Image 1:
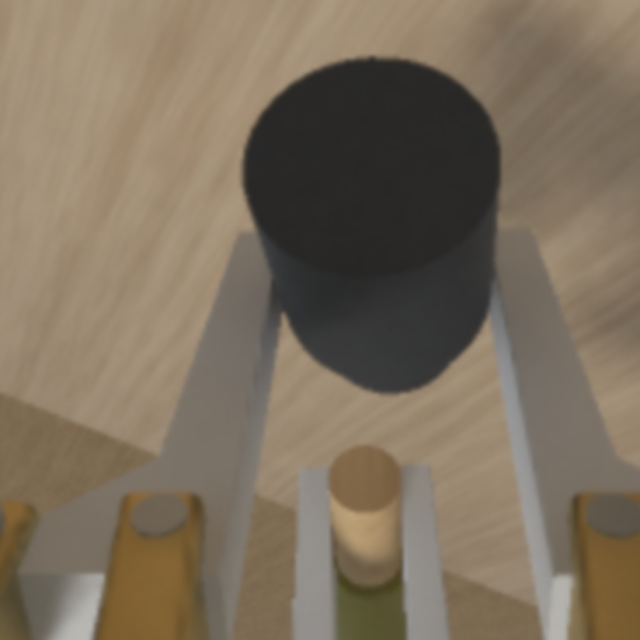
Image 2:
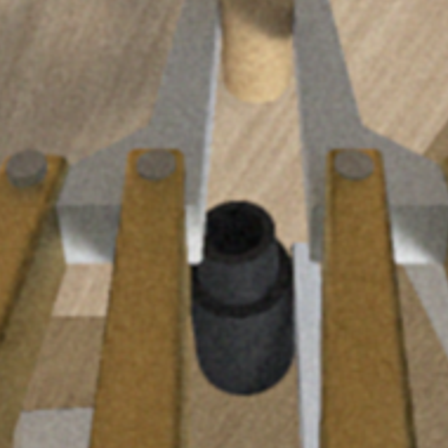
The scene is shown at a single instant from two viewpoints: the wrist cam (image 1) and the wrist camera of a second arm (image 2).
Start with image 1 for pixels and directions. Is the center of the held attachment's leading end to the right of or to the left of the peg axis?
Right
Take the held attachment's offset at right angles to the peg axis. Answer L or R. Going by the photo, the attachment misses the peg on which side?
R
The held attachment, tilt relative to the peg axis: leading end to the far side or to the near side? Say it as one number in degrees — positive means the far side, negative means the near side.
11
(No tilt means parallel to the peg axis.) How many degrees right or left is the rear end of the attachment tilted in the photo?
3° left.
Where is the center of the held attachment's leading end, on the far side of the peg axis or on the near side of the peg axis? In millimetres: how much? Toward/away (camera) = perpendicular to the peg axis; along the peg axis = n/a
3 mm to the near side
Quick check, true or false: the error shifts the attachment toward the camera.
True
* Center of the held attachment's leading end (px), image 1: (391, 328)
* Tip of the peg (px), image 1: (364, 478)
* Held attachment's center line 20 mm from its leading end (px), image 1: (383, 261)
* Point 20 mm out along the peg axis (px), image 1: (361, 421)
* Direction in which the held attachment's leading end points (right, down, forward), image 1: [0.09, 0.48, 0.87]
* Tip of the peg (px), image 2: (256, 76)
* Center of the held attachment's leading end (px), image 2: (235, 230)
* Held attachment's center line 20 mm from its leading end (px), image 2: (240, 287)
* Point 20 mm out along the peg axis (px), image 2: (256, 141)
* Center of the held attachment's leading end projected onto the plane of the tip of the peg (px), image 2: (230, 87)
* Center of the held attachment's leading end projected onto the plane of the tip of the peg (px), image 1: (393, 491)
